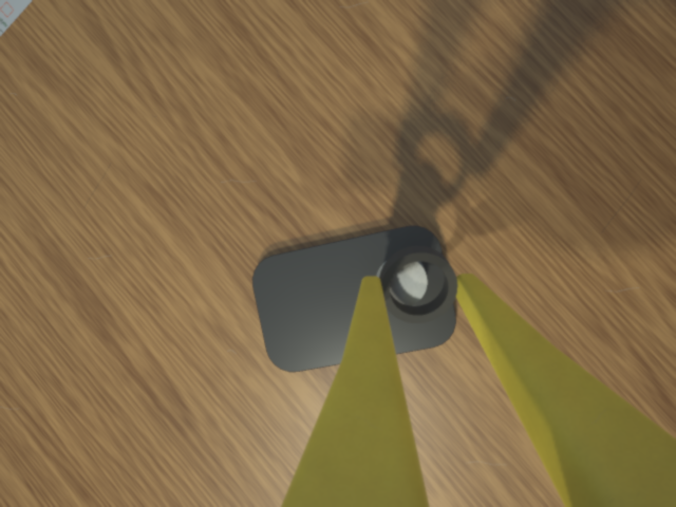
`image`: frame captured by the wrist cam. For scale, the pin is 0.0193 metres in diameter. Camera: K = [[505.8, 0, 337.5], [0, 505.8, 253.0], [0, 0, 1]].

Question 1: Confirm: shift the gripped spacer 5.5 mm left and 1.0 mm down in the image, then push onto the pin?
No. Swing the gripped spacer's tail end 9° left and 18° up in the image, pivoting on its leading end. Then make that move, and push it straight on.
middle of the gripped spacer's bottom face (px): (415, 280)
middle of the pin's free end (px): (401, 281)
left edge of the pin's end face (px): (375, 281)
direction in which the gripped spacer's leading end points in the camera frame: [0.00, -0.34, 0.94]
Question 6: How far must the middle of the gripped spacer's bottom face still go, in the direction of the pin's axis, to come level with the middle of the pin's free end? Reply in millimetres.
Unclear when looking along the axis: about 0 to 13 mm. A side view would settle it.
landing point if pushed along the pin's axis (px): (415, 279)
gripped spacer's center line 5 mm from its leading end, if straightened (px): (415, 281)
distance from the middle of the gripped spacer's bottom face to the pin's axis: 5.6 mm
